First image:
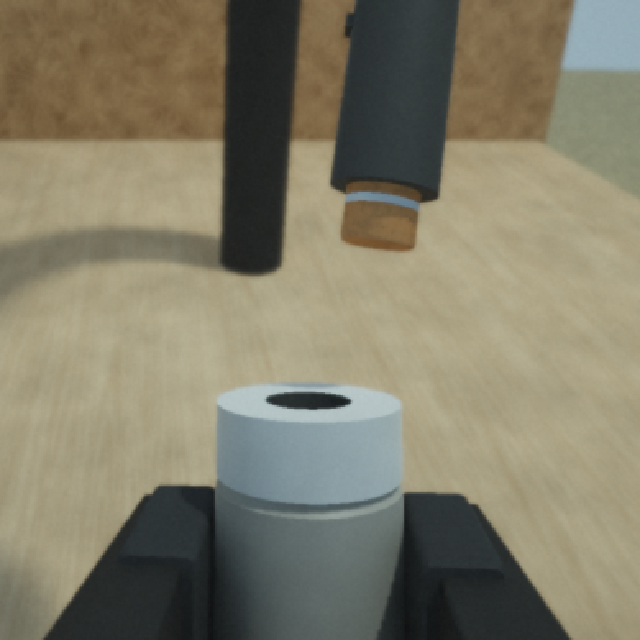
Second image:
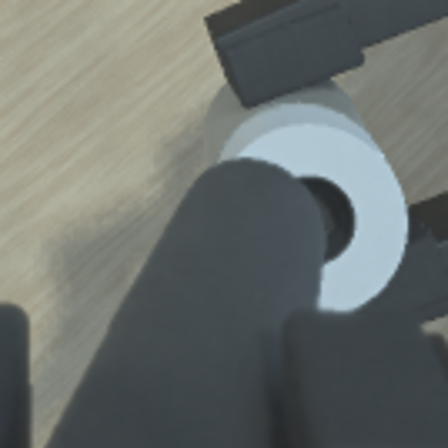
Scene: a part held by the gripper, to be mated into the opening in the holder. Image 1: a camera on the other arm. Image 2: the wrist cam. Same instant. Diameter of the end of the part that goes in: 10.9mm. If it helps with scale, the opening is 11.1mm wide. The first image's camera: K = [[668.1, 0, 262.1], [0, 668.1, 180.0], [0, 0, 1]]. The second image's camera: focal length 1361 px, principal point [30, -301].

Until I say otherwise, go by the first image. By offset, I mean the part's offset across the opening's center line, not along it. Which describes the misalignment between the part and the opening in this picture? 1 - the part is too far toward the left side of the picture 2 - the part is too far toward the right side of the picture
2
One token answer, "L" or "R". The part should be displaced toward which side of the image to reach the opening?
L
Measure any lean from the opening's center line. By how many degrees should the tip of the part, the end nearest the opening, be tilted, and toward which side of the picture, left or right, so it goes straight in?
8° to the right
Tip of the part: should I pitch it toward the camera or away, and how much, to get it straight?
Away, 7°
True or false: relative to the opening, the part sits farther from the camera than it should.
True
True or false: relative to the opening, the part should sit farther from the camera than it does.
False
